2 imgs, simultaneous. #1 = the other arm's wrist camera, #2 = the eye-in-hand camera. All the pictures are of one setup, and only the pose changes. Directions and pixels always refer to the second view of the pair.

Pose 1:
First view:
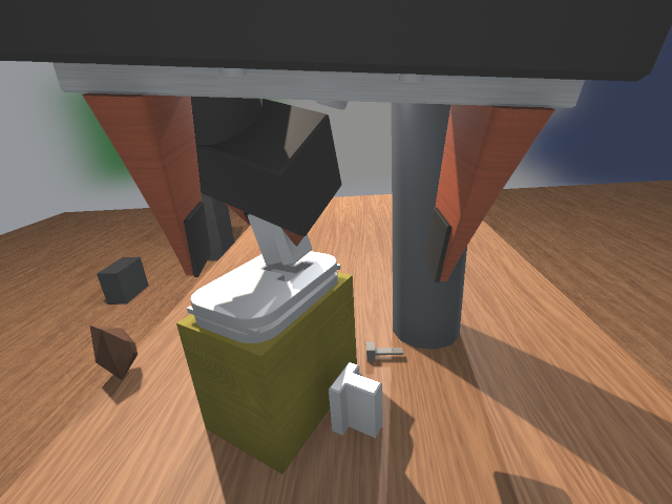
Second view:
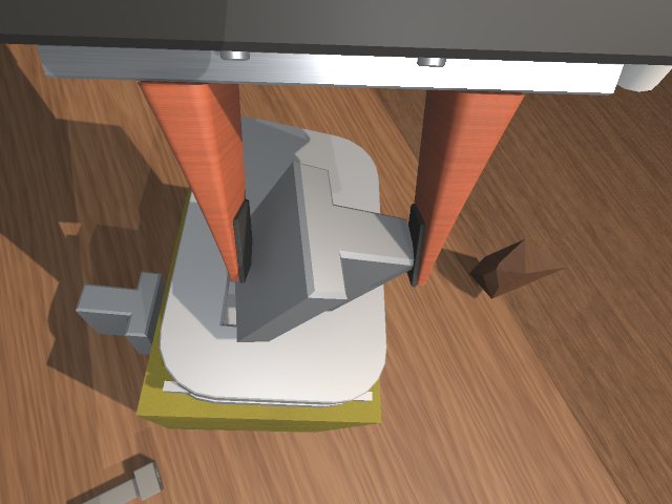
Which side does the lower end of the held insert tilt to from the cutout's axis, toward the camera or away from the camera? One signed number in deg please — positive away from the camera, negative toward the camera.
-5.3
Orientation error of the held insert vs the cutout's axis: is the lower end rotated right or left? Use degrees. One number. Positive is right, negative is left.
-14.9
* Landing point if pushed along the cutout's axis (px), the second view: [281, 295]
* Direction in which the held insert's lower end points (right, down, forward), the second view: [-0.53, 0.39, 0.76]
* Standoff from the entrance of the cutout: 4.7 mm

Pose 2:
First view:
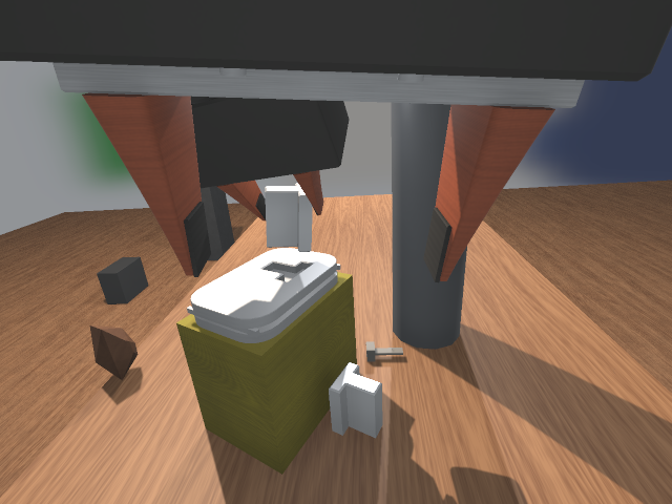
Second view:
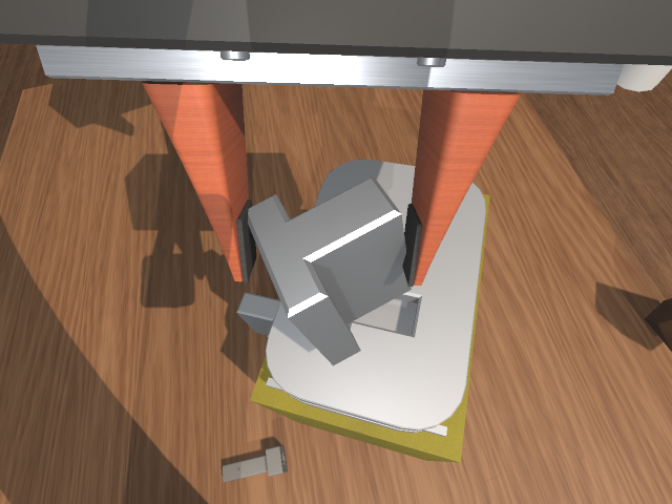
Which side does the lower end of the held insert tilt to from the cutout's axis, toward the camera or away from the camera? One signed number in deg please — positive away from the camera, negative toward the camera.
-1.9
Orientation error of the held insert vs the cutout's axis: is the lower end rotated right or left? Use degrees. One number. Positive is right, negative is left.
7.5
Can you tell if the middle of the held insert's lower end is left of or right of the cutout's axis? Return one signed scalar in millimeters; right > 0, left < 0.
-4.8
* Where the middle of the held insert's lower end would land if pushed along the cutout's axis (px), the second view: [359, 317]
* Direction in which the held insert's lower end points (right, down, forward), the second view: [0.22, 0.49, 0.84]
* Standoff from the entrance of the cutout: 20.2 mm

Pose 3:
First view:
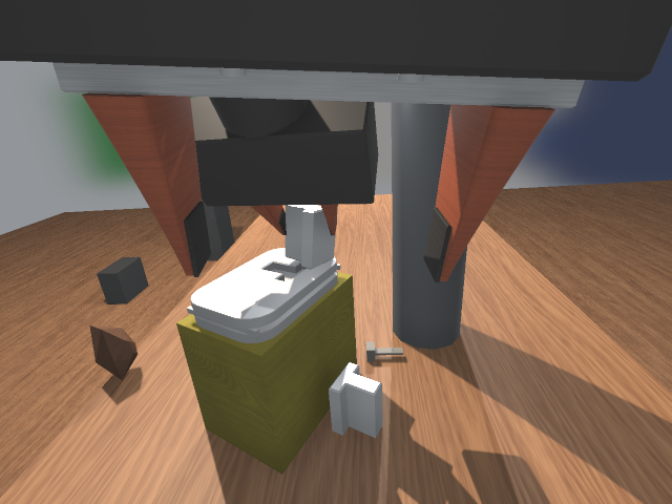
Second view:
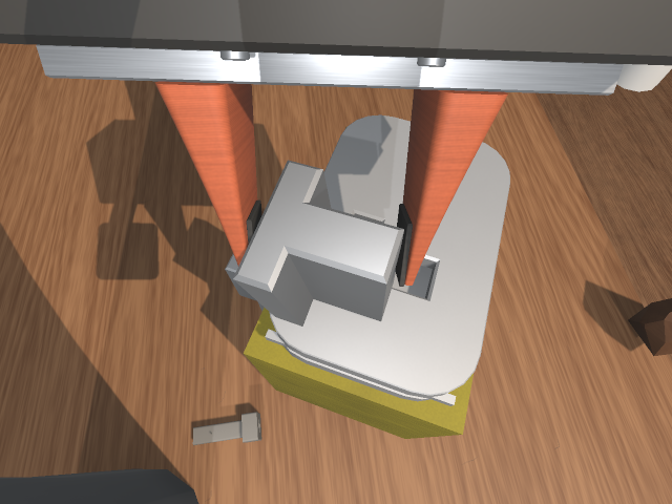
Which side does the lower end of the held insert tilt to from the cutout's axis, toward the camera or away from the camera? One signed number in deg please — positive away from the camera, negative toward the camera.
6.9
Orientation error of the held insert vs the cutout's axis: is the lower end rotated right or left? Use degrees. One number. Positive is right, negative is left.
4.7
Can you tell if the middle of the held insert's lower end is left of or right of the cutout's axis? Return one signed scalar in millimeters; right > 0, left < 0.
-14.2
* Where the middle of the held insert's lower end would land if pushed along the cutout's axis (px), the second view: [339, 290]
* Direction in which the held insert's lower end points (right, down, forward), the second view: [0.08, 0.36, 0.93]
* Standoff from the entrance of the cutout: 3.3 mm

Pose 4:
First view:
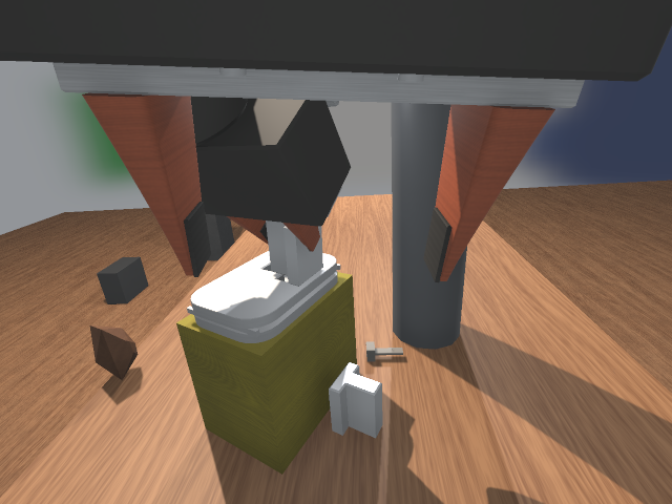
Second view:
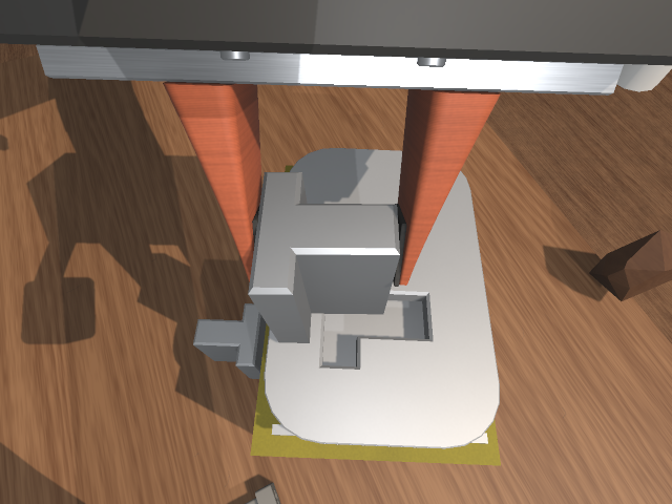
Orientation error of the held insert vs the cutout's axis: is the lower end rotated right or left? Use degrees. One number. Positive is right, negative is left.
2.9
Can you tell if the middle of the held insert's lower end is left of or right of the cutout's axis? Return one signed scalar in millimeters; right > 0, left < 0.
-16.1
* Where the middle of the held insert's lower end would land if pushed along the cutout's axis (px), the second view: [332, 296]
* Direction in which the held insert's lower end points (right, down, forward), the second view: [0.02, 0.46, 0.89]
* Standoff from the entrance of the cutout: 1.0 mm

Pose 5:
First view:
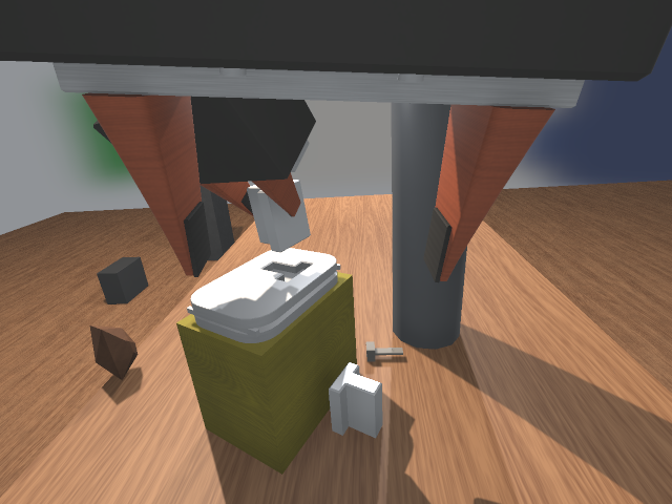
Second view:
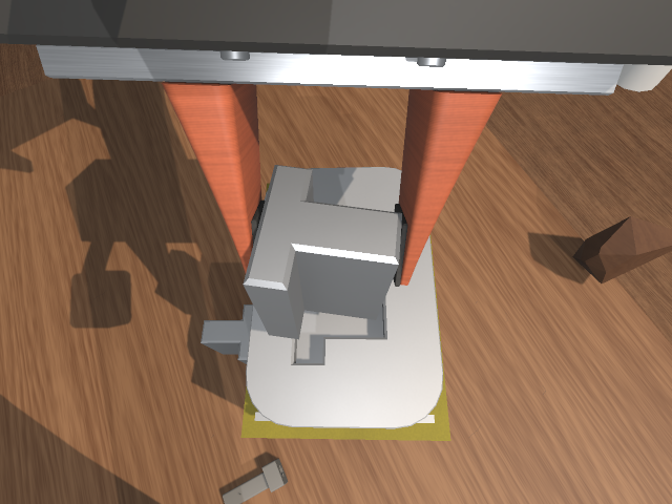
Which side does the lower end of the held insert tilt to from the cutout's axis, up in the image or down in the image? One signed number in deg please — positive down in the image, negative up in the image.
2.9
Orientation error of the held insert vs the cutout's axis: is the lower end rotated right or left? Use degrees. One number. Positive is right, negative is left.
-4.4
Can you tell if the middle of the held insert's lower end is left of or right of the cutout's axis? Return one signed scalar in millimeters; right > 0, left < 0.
-2.9
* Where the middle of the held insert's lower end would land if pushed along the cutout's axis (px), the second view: [332, 312]
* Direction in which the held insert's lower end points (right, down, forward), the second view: [-0.03, 0.45, 0.89]
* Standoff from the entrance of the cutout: 24.4 mm

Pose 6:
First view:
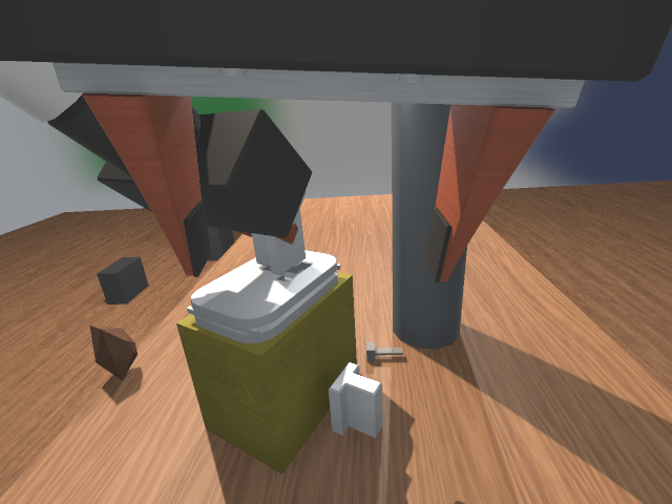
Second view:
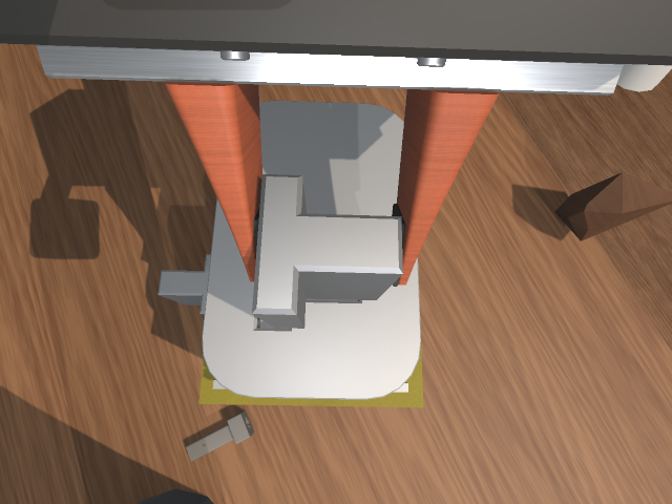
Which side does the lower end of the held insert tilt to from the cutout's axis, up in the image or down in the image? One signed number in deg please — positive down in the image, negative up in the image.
0.0
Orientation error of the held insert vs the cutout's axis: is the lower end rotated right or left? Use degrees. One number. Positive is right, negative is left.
-0.9
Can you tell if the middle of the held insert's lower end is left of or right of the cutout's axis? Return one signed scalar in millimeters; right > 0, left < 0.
6.2
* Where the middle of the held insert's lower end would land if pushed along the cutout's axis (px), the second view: [327, 280]
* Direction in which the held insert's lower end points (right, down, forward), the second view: [-0.04, 0.26, 0.96]
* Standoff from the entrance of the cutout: 2.3 mm
